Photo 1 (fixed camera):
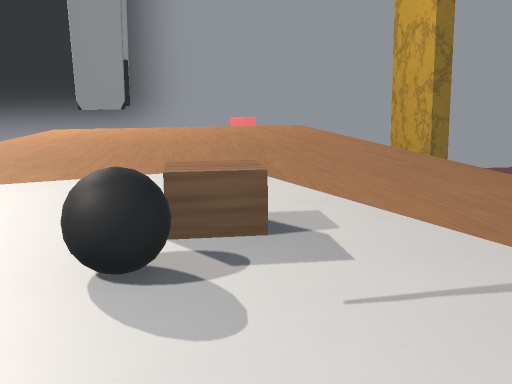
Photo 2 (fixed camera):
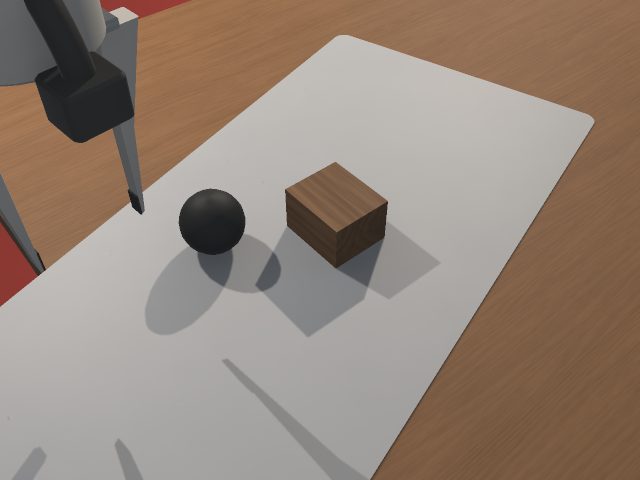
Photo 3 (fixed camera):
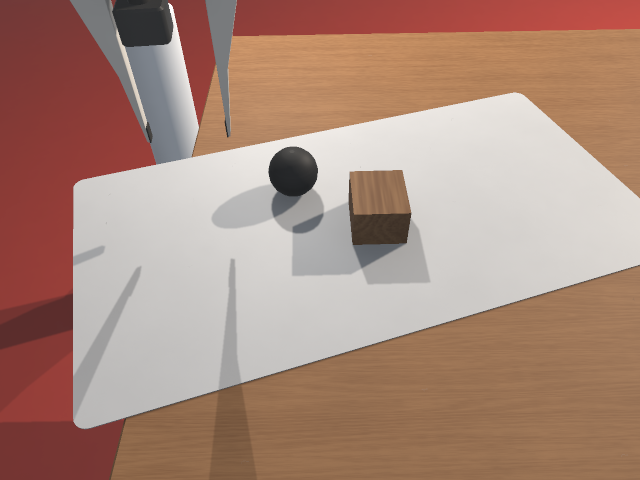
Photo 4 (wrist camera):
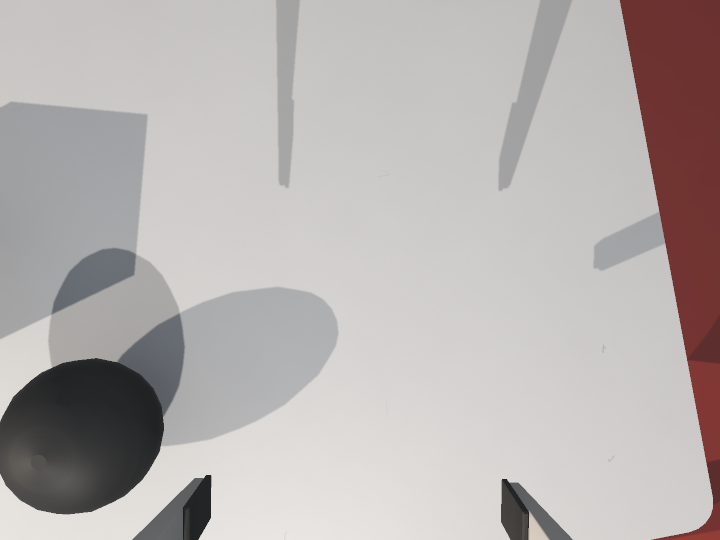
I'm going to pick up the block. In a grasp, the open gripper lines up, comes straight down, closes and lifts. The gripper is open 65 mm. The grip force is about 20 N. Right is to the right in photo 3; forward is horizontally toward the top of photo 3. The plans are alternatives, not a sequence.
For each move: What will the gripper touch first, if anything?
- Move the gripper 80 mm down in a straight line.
The table
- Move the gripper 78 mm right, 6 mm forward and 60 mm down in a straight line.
The ball
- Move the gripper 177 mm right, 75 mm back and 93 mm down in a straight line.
The block
